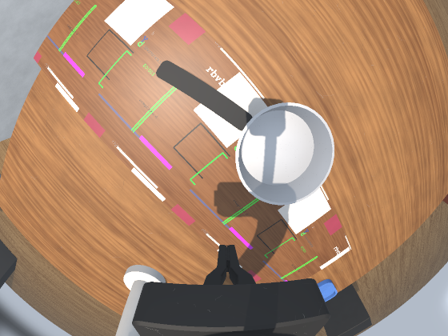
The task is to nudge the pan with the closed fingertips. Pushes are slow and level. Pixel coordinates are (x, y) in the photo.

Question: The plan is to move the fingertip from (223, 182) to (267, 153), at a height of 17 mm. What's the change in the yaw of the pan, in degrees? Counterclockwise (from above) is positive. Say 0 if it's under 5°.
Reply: 0
